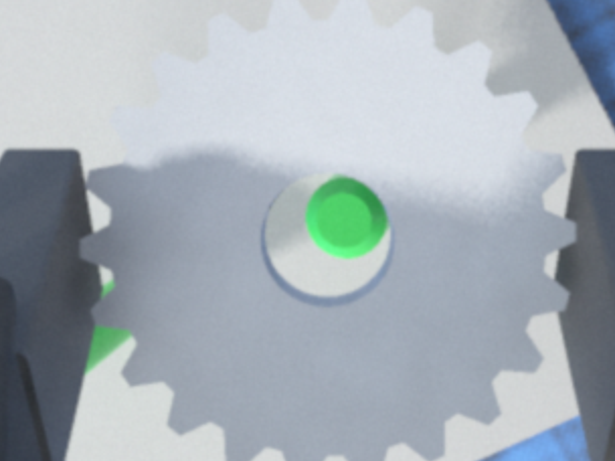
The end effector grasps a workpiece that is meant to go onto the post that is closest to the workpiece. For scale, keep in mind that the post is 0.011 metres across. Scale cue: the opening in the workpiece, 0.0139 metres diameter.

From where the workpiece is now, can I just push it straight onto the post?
Not yet. Swing the workpiece's back end 10° left and 8° down in the image, pivoting on its leading end. Move the workpiece 2.3 mm left and 3.3 mm down in the image. Then guide it straight on.

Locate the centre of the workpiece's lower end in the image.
[327, 234]

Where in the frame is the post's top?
[343, 220]

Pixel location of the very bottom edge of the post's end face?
[343, 248]

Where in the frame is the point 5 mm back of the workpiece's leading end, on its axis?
[327, 237]

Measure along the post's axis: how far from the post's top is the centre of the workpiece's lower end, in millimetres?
Unclear when looking along the axis: about 13 to 30 mm. A look from the side would help.

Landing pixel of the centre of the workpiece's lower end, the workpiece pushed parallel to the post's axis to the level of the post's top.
[361, 197]
